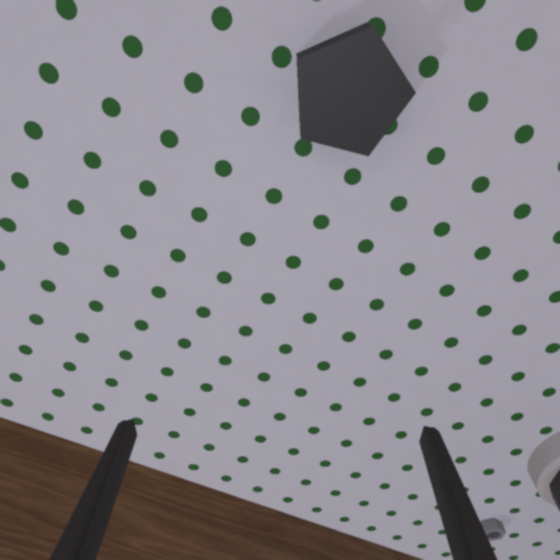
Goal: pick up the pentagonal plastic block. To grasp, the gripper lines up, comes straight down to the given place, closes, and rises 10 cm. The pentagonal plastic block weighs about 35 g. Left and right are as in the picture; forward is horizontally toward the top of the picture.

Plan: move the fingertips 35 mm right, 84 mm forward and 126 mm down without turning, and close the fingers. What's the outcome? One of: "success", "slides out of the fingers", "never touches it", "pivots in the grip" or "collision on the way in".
success

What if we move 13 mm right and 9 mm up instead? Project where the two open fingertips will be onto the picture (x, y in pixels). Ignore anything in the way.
(171, 452) and (472, 459)

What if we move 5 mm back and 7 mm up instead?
(132, 456) and (423, 463)

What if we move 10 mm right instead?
(169, 427) and (454, 433)

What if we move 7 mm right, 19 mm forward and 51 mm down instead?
(184, 286) and (415, 291)

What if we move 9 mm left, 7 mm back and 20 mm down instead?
(129, 392) and (377, 397)

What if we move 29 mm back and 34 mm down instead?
(171, 405) and (388, 410)
